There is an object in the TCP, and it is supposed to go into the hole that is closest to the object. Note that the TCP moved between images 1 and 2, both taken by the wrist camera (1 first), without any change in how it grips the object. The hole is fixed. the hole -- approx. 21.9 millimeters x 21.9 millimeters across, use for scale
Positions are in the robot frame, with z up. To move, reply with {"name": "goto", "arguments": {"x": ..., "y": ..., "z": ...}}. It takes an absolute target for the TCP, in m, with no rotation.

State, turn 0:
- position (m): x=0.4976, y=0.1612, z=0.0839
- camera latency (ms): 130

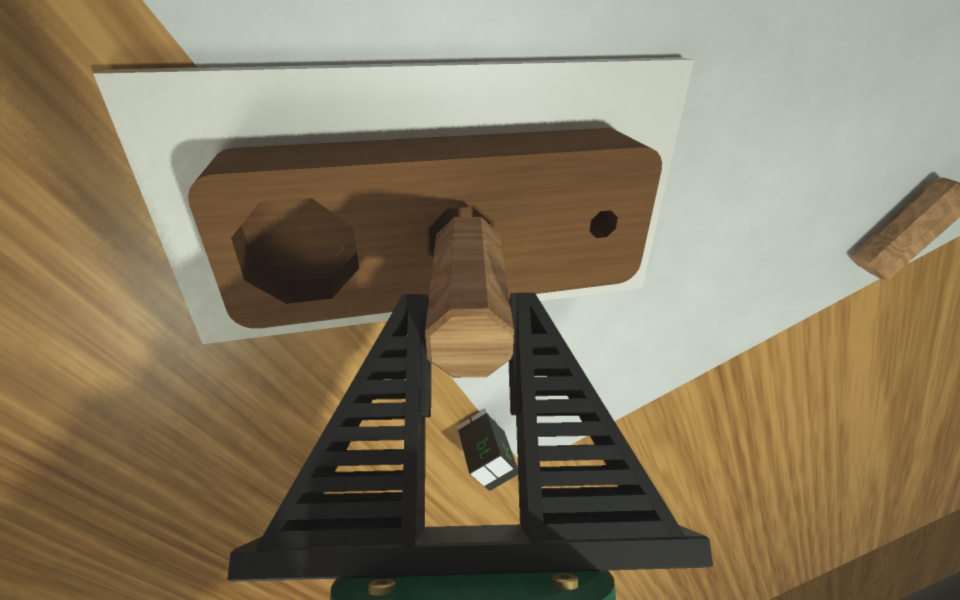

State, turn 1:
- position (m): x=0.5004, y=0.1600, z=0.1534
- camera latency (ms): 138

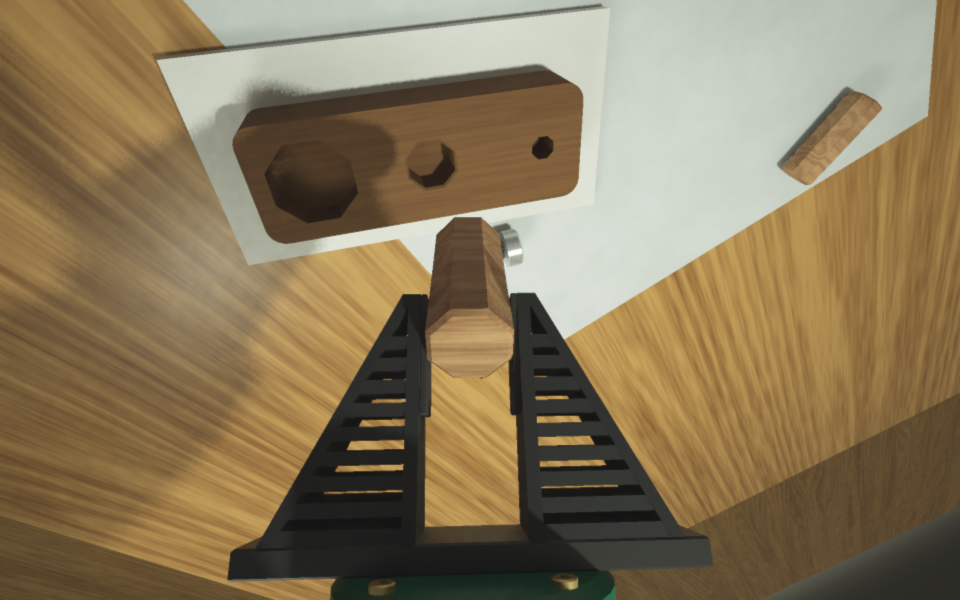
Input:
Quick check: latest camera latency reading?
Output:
138 ms
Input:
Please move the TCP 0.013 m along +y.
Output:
{"name": "goto", "arguments": {"x": 0.5004, "y": 0.1730, "z": 0.1534}}
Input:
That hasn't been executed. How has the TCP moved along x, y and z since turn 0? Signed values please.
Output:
x=0.0028, y=-0.0012, z=0.0695
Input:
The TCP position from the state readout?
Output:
x=0.5004, y=0.1600, z=0.1534
